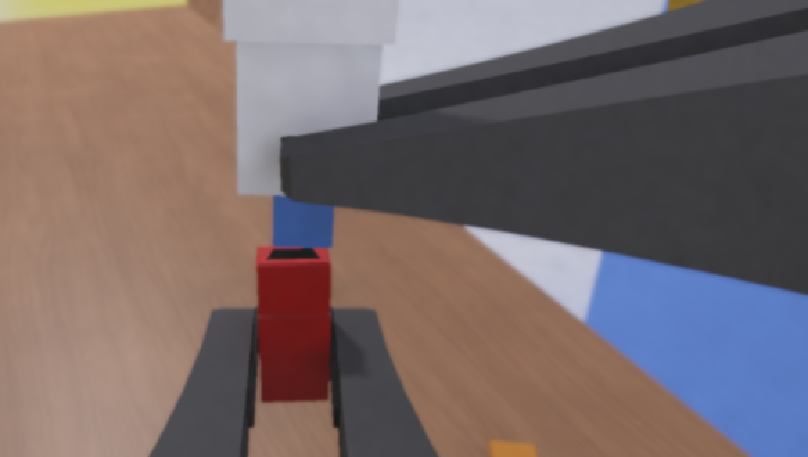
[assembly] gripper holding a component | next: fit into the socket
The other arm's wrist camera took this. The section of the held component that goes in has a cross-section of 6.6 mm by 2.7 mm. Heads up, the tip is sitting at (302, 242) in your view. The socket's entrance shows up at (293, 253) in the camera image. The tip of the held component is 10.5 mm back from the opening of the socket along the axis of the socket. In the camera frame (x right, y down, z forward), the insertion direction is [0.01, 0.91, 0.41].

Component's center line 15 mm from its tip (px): (306, 112)
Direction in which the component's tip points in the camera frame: [-0.02, 0.90, 0.43]
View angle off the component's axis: 63°
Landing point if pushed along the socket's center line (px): (302, 322)

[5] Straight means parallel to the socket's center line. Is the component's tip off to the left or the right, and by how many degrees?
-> The left, 2°

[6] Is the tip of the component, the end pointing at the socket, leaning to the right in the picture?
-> No

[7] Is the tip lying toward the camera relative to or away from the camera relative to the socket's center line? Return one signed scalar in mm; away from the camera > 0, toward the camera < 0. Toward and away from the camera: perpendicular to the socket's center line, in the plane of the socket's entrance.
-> -18.2

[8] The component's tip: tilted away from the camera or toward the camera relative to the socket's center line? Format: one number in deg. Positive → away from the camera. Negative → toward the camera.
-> +1
